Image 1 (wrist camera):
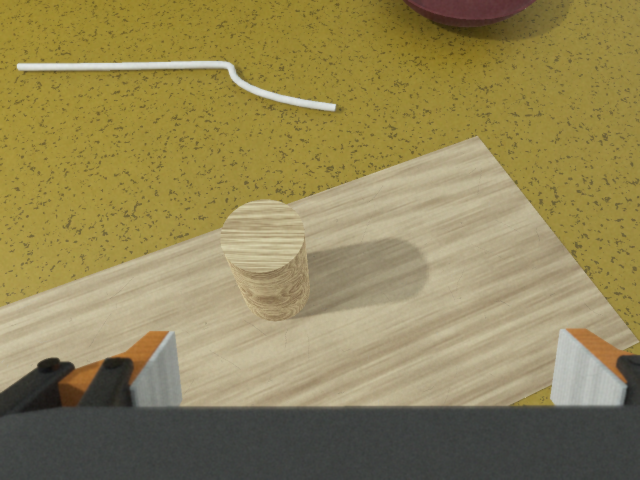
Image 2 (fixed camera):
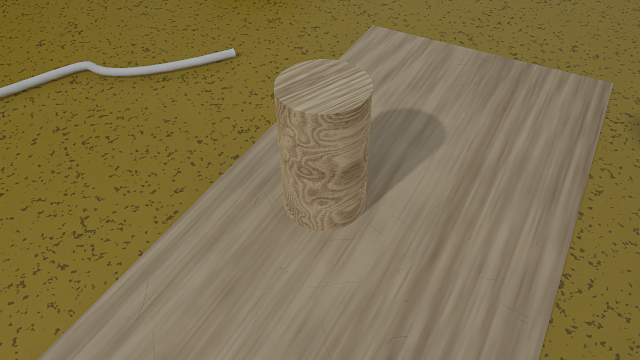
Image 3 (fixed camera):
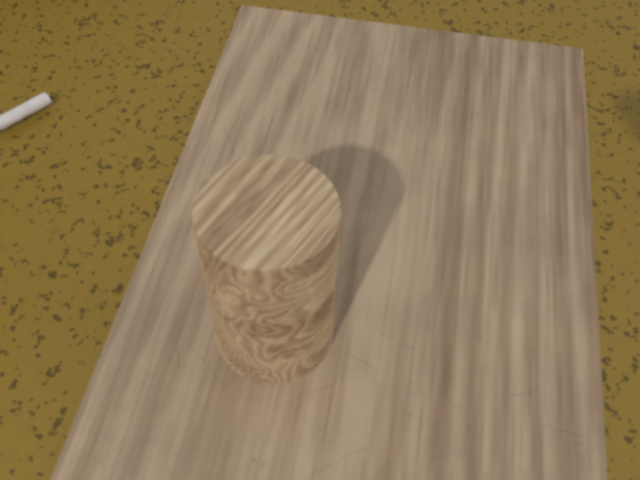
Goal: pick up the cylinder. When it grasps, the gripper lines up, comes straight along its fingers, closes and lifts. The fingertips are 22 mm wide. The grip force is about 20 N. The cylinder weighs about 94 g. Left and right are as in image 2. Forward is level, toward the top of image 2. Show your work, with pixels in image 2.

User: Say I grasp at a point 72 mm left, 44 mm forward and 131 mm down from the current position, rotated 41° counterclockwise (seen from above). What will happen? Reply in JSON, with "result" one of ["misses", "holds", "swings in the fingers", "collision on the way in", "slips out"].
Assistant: Open fingertips: (365, 209) and (387, 83)
Their height above the table: 53 mm
Way in: clear.
The fingers overlap it by 4 mm from their tips.
They meet a corner or a slope.
That's too steep for friction to hold.
Answer: {"result": "slips out"}
